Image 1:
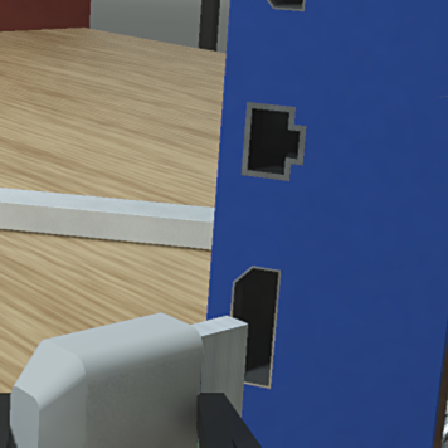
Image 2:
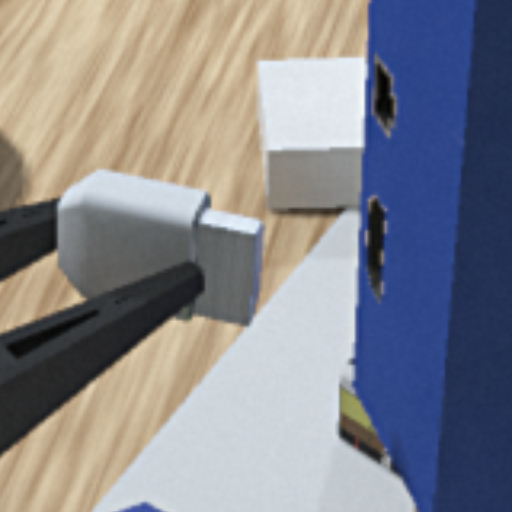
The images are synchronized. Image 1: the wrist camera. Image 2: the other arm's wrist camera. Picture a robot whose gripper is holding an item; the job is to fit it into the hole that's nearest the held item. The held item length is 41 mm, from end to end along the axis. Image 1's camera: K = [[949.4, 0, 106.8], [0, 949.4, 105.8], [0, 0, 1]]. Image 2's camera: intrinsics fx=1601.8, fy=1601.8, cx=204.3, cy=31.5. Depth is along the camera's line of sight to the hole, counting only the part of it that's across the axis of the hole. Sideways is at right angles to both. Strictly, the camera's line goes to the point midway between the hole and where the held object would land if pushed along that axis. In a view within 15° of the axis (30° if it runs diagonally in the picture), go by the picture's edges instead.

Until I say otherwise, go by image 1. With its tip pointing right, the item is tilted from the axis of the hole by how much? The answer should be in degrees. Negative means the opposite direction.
+32
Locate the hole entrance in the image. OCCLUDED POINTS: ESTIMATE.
[252, 326]
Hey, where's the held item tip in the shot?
[227, 383]
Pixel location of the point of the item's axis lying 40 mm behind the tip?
[29, 444]
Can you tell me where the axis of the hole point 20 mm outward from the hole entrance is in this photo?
[232, 370]
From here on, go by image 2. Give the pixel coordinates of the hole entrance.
[375, 245]
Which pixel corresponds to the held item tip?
[257, 270]
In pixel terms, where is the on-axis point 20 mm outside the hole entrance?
[281, 265]
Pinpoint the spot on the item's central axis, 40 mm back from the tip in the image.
[68, 229]
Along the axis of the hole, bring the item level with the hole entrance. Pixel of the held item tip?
[375, 245]
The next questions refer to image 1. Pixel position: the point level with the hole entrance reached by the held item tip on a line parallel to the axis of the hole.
[252, 325]
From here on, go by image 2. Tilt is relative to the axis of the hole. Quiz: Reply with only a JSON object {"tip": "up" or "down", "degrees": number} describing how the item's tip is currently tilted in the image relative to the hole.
{"tip": "down", "degrees": 24}
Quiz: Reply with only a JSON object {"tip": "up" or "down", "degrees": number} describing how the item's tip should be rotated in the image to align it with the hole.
{"tip": "up", "degrees": 24}
